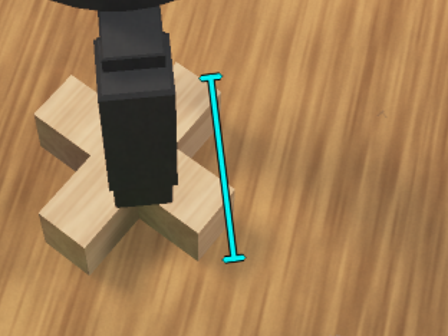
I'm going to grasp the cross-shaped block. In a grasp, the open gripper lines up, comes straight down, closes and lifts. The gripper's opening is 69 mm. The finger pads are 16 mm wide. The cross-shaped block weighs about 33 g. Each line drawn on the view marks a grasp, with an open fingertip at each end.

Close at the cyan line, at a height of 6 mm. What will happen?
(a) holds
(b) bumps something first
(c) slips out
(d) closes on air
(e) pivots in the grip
c
